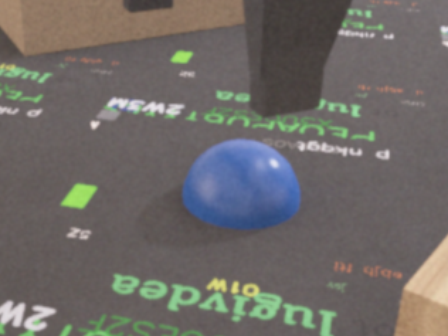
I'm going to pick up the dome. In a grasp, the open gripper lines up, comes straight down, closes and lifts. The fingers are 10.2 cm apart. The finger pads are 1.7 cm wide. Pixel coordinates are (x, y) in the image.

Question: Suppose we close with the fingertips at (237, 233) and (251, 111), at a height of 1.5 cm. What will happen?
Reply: It slips out of the fingers as they lift.
